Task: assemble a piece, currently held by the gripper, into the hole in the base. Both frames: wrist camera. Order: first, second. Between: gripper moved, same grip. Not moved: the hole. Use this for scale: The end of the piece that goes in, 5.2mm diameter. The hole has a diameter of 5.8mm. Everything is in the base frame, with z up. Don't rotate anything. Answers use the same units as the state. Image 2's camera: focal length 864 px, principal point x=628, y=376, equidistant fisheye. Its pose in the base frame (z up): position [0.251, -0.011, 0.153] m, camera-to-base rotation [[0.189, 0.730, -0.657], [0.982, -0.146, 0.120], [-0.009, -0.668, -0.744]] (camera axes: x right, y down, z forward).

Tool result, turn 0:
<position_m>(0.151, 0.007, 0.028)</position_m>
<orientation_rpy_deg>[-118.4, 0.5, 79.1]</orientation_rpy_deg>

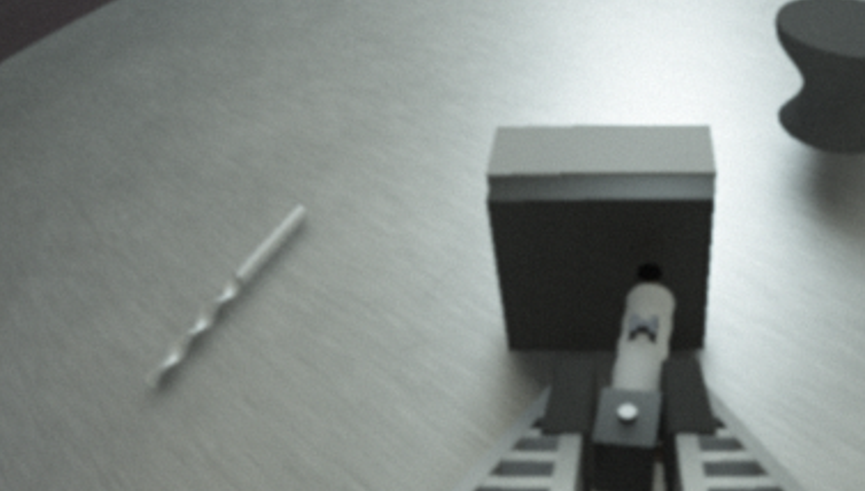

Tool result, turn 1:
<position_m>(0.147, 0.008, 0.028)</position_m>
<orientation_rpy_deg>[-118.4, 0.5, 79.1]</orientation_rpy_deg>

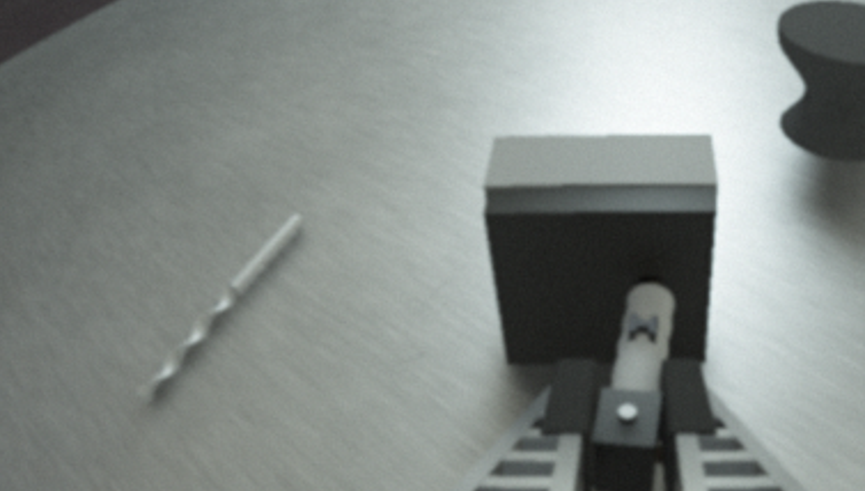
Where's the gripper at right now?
(0.147, 0.008, 0.028)
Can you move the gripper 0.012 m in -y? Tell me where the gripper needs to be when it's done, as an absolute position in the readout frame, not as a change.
(0.147, -0.004, 0.028)
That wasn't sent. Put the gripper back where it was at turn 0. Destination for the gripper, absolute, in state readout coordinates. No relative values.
(0.151, 0.007, 0.028)
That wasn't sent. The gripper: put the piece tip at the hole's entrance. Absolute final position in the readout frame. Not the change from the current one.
(0.146, 0.007, 0.027)
